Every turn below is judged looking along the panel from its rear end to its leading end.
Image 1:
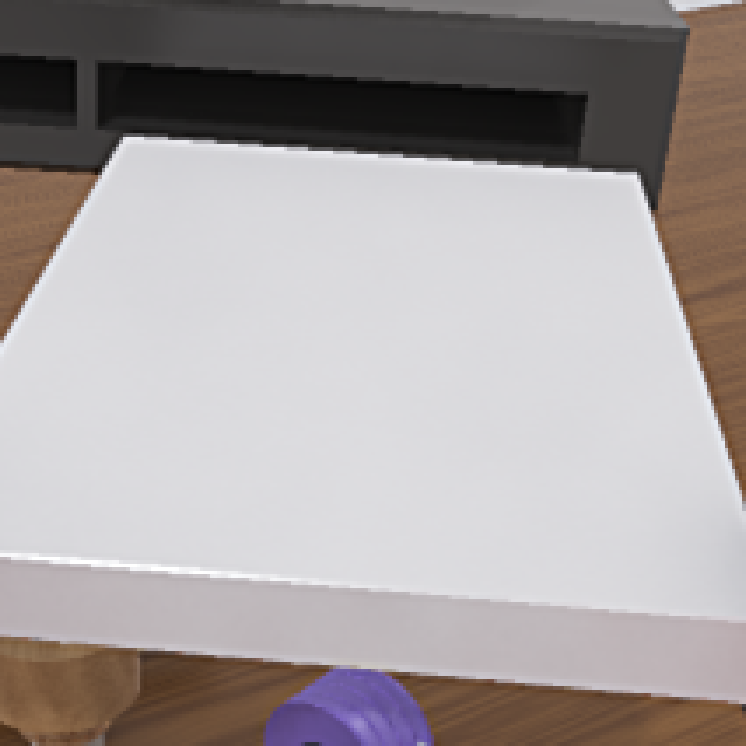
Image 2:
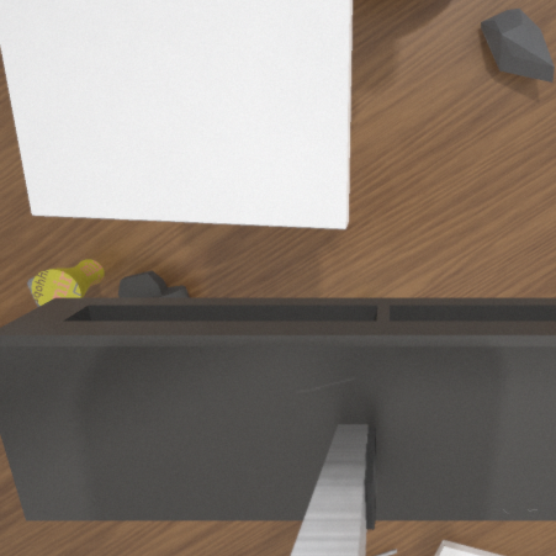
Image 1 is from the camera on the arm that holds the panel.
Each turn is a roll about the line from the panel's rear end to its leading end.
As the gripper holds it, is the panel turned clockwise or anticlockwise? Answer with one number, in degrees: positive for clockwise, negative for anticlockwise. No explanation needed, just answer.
2
